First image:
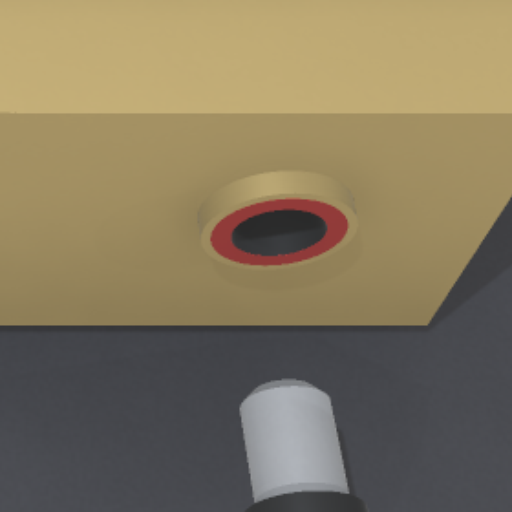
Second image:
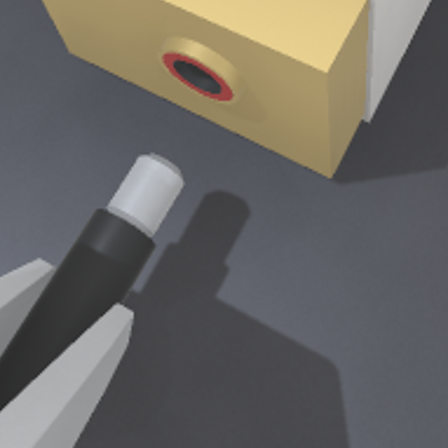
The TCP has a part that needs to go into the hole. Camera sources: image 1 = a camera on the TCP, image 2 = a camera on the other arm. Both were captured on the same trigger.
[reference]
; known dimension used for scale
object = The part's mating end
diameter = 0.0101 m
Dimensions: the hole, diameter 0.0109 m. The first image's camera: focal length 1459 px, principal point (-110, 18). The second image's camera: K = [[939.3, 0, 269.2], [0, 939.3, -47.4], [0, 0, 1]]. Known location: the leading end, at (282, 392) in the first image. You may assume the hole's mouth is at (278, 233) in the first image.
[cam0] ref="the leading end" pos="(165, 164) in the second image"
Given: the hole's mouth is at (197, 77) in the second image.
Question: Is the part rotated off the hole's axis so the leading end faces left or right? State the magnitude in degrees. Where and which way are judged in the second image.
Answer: 1° right
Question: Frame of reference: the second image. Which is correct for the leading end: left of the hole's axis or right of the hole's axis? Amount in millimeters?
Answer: 4 mm right
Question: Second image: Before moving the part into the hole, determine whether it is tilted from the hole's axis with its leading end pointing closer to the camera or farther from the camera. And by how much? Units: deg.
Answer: 1° farther
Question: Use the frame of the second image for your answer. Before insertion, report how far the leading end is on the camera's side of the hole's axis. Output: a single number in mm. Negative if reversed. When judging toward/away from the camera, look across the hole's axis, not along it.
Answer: -10
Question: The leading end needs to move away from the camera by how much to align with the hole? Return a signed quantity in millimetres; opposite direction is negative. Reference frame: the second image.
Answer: -10
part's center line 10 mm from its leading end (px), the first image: (297, 477)
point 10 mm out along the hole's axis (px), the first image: (293, 312)
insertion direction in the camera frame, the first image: [0.00, -0.79, 0.61]
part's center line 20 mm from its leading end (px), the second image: (107, 257)
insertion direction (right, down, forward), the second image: [0.47, -0.75, 0.46]
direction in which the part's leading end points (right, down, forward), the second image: [0.47, -0.74, 0.48]
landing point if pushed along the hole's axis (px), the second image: (204, 99)
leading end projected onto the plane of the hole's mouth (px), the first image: (262, 274)
